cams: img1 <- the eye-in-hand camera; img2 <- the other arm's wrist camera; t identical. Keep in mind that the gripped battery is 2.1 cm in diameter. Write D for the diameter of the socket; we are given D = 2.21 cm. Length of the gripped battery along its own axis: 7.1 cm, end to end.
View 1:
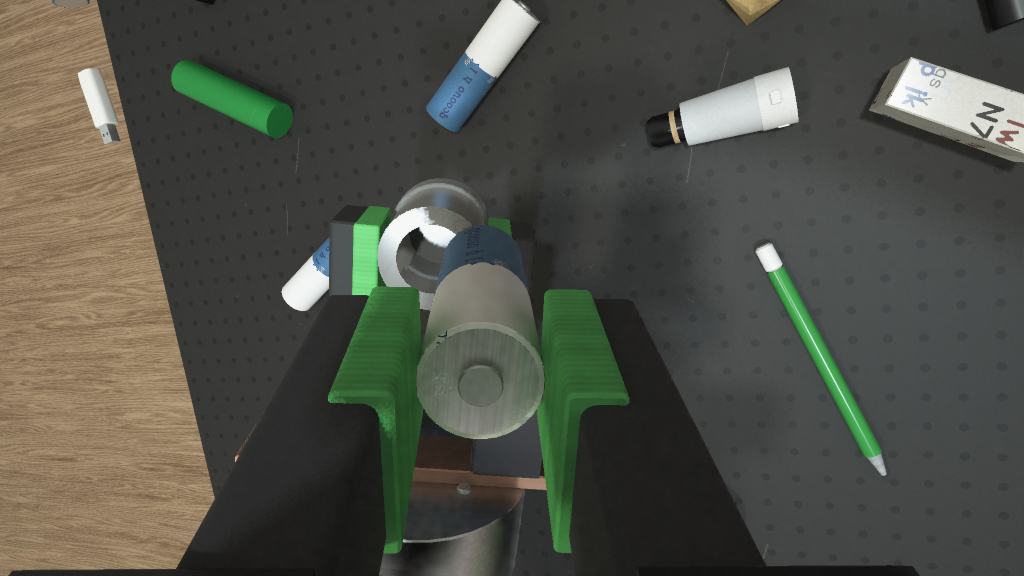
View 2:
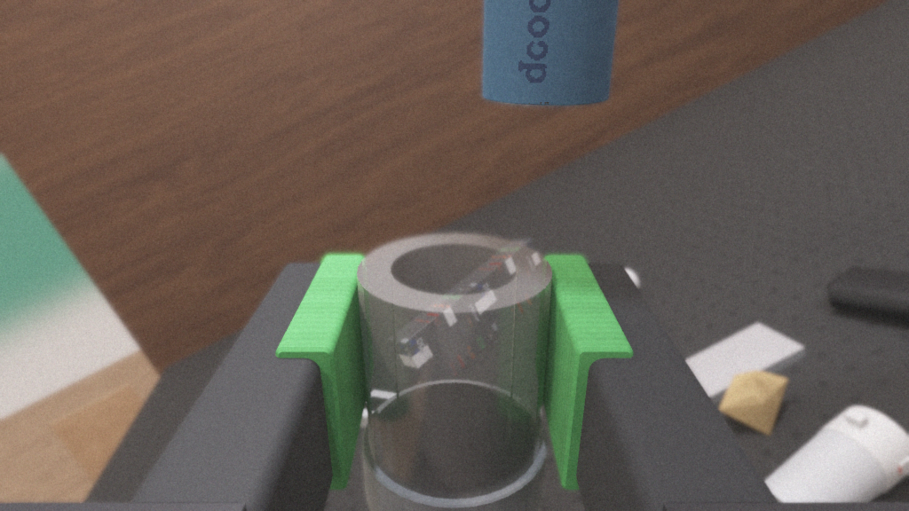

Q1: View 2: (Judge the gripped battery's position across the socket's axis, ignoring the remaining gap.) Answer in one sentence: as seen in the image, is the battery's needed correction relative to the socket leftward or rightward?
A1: Its needed correction is leftward.
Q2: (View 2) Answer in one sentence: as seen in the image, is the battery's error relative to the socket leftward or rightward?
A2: Its error is rightward.
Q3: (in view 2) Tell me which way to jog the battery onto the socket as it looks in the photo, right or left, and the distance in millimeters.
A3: Left, 14.4 millimeters
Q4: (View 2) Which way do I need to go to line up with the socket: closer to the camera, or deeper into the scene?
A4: Closer to the camera.
